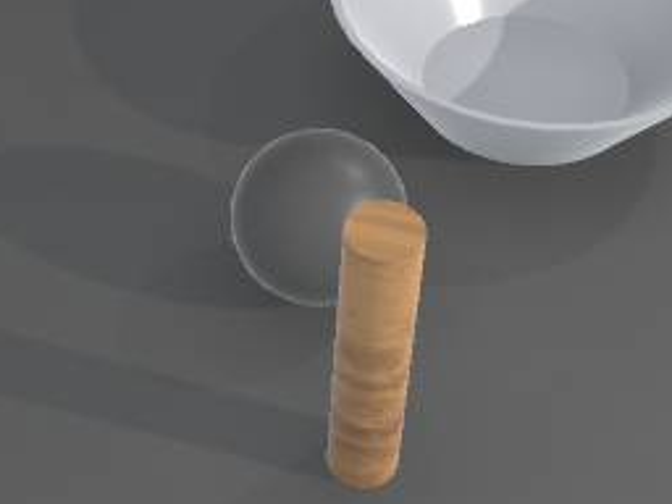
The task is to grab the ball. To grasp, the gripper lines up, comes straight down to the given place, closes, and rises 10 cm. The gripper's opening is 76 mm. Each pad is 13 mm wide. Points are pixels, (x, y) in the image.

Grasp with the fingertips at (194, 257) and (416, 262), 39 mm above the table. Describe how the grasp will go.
It slips out as the fingers close.
